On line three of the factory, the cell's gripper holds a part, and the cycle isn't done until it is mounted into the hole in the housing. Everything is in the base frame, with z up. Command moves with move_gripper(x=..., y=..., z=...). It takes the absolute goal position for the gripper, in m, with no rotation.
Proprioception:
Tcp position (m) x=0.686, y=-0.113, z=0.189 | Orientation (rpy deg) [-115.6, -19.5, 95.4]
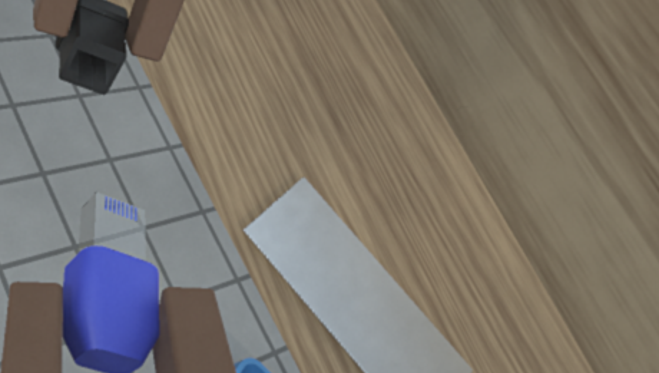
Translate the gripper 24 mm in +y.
move_gripper(x=0.686, y=-0.089, z=0.189)
